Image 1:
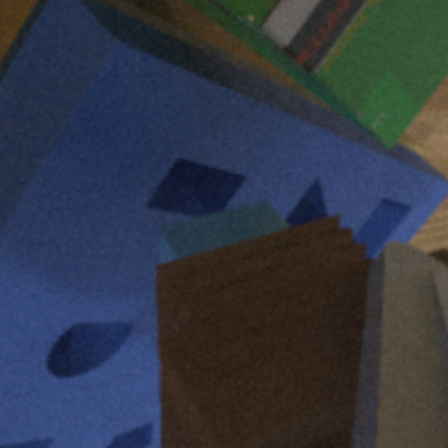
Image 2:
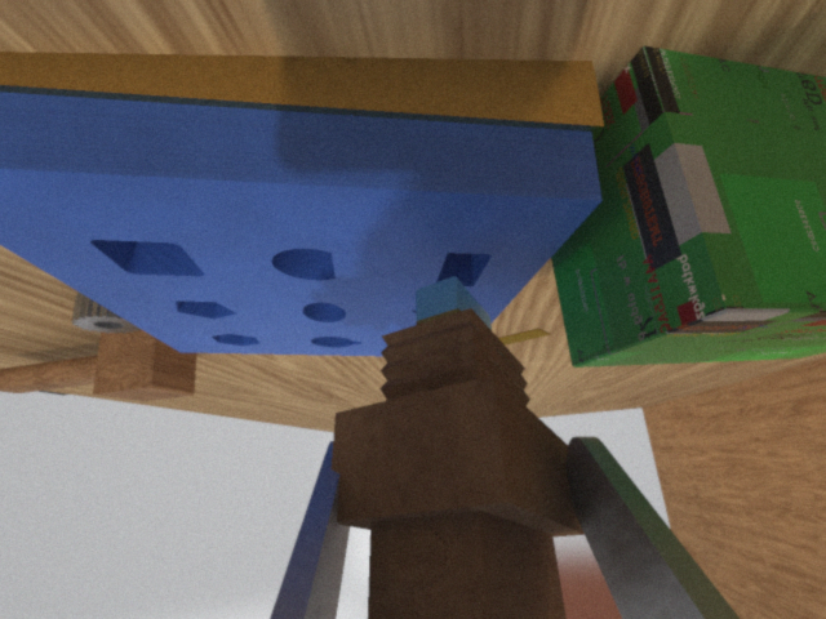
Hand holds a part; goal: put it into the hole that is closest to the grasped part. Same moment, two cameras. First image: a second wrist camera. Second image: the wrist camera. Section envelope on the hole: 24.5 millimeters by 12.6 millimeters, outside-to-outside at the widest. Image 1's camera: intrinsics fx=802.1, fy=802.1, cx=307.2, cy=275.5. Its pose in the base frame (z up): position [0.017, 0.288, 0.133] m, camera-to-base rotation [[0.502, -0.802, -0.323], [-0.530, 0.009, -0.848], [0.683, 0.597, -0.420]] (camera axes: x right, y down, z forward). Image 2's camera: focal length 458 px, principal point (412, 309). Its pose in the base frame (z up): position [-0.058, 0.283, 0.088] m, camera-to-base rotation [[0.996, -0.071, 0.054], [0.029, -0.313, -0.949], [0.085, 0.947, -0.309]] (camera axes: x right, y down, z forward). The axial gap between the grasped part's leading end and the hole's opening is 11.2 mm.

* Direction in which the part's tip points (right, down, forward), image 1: [-0.49, -0.64, 0.59]
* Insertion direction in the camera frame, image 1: [-0.64, -0.66, 0.40]

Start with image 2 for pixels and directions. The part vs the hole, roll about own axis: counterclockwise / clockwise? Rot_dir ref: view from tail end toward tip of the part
Counterclockwise

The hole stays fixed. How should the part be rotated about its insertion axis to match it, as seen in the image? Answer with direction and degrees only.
clockwise 36 degrees

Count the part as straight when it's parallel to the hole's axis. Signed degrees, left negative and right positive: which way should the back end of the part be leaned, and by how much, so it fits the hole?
-2°

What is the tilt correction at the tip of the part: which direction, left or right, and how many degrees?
Right, 2°
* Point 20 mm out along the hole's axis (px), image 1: (256, 252)
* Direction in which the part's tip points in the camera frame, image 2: [-0.02, -0.84, 0.54]

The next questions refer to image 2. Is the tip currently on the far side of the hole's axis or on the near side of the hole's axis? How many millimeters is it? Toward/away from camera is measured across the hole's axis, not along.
3.6 mm to the near side
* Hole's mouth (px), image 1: (198, 191)
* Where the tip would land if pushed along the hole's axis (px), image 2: (453, 266)
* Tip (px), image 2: (454, 302)
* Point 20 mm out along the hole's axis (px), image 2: (464, 335)
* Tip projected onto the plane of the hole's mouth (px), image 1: (181, 200)

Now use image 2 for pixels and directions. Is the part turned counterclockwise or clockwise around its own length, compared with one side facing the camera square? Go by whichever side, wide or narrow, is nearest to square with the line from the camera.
Counterclockwise
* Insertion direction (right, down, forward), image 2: [0.00, -0.95, 0.32]
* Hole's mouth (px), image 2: (461, 271)

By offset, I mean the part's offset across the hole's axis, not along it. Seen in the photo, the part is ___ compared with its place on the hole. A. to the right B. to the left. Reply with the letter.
B
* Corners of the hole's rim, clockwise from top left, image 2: (447, 252), (492, 254), (473, 286), (435, 285)
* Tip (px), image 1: (213, 235)

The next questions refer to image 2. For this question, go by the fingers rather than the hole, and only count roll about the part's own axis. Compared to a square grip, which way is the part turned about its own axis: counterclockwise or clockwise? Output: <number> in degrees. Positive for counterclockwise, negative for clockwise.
30

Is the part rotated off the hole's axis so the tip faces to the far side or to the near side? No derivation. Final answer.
Far side

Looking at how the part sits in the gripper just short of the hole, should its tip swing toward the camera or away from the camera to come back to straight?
Its tip should swing 14° toward the camera.
